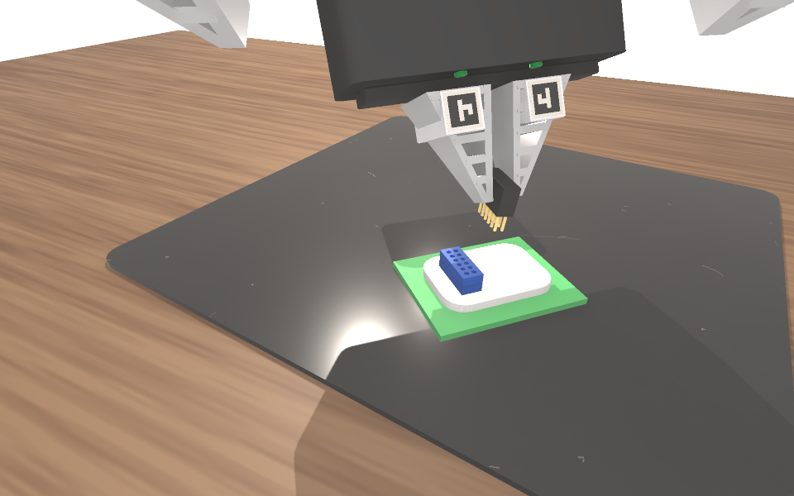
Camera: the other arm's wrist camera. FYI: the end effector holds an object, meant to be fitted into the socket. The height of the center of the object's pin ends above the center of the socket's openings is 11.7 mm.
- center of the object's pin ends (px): (490, 221)
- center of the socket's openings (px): (461, 261)
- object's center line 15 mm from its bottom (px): (498, 191)
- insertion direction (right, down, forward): [-0.01, 0.84, 0.54]
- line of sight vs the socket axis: 56 degrees
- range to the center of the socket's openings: 21.5 cm
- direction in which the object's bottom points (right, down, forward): [-0.14, 0.85, 0.51]
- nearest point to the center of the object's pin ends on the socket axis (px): (463, 239)
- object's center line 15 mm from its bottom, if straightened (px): (493, 191)

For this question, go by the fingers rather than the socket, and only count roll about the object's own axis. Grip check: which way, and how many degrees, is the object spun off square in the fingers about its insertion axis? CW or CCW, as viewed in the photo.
CW 6°

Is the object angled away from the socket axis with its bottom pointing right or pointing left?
left

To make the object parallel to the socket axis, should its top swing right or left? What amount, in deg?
left, 7 degrees

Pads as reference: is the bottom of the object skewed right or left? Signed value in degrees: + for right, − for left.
-10

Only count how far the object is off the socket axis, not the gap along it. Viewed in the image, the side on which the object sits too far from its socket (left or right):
Right

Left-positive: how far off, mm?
-10.7 mm

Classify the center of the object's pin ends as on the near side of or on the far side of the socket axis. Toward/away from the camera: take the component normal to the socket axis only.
far side

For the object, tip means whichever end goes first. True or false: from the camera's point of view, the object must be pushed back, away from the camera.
False

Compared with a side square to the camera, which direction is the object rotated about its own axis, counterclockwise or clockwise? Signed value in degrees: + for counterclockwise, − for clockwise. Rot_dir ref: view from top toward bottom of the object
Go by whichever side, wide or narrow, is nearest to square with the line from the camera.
+31
